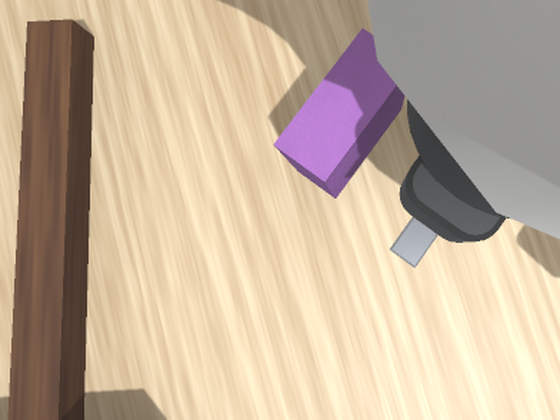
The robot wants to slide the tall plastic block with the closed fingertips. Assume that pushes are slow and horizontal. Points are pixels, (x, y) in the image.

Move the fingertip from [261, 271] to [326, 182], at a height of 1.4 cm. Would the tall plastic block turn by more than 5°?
No.
